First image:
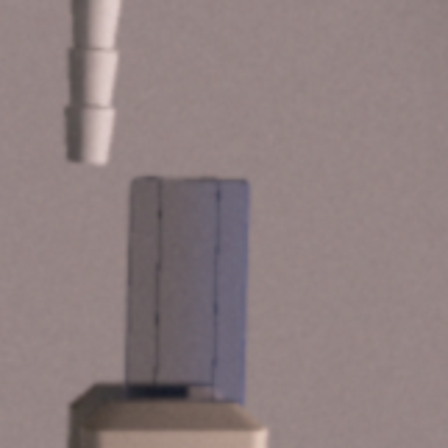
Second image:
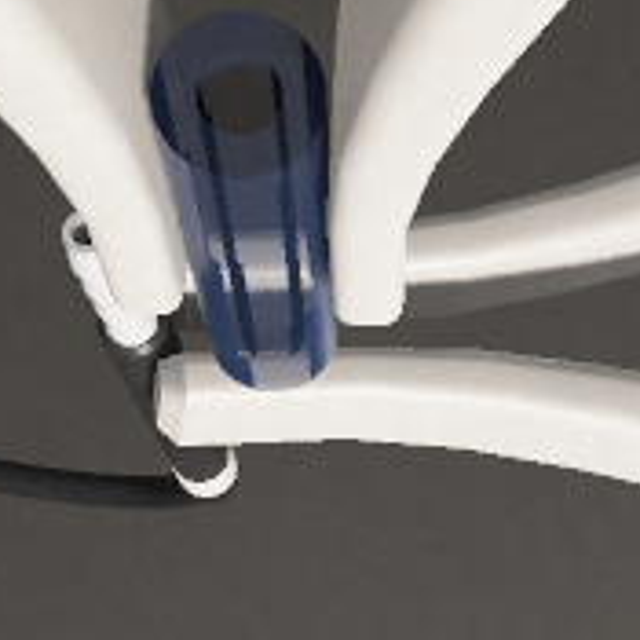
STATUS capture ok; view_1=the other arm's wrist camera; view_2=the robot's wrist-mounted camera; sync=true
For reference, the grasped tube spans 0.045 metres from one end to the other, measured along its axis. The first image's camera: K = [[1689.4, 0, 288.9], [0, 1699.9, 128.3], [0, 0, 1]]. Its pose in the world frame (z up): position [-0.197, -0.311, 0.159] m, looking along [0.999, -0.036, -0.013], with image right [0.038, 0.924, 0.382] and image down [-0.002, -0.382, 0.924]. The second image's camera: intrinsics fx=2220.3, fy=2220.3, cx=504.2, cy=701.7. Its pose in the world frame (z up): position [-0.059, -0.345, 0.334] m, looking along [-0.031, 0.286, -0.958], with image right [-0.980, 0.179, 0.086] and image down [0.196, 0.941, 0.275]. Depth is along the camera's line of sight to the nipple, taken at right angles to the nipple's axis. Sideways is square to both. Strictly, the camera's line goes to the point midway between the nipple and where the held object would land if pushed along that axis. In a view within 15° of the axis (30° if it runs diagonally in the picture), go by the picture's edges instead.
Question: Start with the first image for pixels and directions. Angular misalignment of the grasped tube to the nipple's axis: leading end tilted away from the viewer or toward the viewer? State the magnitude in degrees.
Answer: 3.5° away
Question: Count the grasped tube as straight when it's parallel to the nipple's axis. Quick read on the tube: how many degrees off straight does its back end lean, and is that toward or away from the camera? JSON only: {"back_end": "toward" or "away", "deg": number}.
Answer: {"back_end": "toward", "deg": 3.5}
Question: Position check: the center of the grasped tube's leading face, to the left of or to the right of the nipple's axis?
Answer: right
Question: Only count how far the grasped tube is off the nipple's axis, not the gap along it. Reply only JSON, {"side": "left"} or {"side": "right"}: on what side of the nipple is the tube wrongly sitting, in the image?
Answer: {"side": "right"}
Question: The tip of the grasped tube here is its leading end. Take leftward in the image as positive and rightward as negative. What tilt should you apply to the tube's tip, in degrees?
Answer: -1.6°
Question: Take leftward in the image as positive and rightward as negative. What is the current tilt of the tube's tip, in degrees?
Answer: 1.6°
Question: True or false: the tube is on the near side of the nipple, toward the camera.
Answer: True
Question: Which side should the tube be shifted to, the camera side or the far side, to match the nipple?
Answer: The far side, 14 mm.
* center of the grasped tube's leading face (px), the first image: x=189, y=178
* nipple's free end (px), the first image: x=86, y=162
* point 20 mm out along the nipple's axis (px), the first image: x=74, y=375
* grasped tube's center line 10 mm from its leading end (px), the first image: x=186, y=296
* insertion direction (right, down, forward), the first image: [0.06, -1.00, -0.01]
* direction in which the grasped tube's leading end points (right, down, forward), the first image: [0.02, -1.00, 0.05]
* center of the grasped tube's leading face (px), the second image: x=272, y=329
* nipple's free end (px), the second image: x=85, y=231
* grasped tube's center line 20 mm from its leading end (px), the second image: x=260, y=242
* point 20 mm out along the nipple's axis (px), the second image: x=31, y=126
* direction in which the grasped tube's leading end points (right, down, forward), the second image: [-0.06, 0.14, 0.99]
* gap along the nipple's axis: 0 mm
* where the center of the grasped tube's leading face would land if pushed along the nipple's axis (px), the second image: x=273, y=331
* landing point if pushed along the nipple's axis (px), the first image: x=190, y=173
